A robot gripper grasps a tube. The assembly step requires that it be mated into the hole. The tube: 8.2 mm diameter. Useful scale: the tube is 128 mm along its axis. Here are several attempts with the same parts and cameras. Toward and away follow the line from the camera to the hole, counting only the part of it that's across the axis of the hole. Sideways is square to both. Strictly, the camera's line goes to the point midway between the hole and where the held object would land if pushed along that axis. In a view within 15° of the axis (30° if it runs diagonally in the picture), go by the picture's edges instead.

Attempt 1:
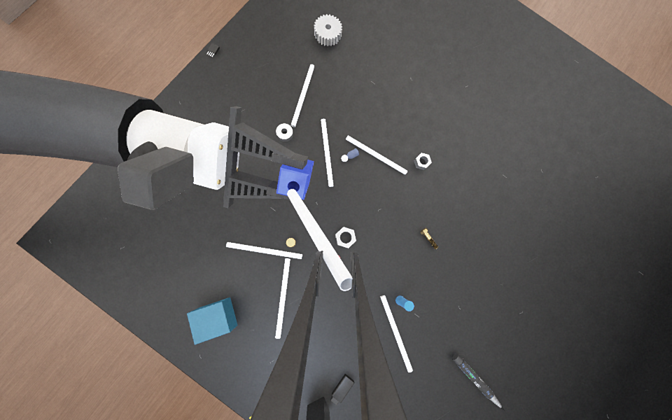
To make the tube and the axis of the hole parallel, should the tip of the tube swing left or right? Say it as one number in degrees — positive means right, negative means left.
20

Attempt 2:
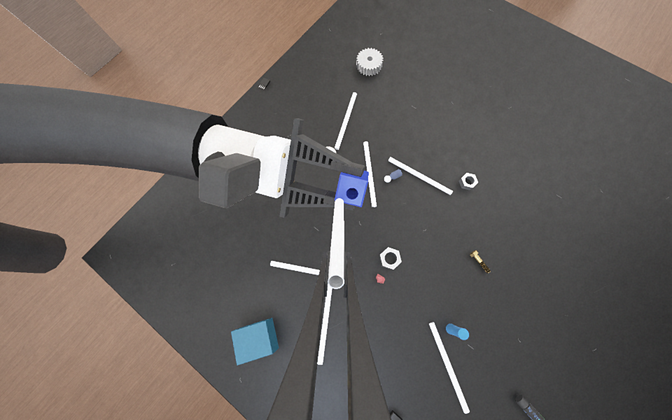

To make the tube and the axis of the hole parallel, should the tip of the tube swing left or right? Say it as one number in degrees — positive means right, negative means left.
5

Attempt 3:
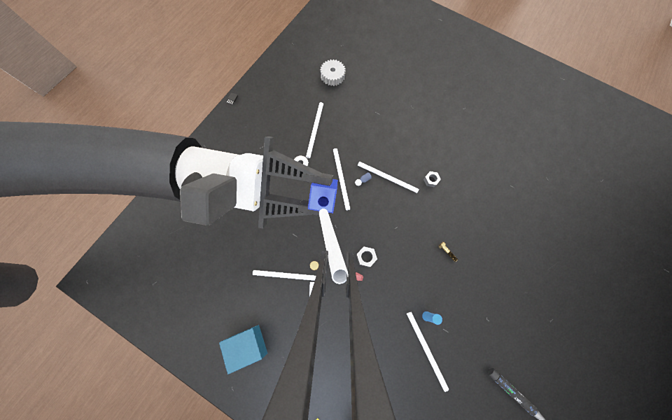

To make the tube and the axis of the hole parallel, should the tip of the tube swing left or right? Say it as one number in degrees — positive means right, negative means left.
6

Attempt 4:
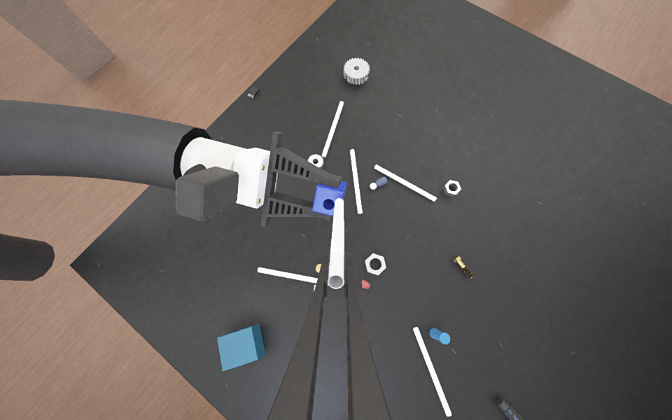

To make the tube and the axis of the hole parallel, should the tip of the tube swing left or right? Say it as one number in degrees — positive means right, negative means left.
5

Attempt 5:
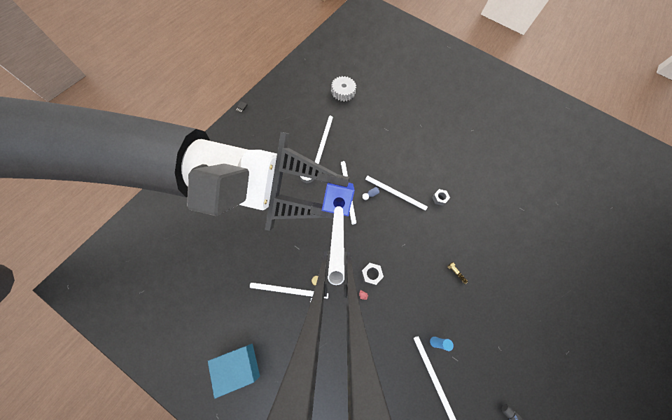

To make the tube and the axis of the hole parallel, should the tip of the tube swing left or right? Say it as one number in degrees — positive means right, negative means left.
0
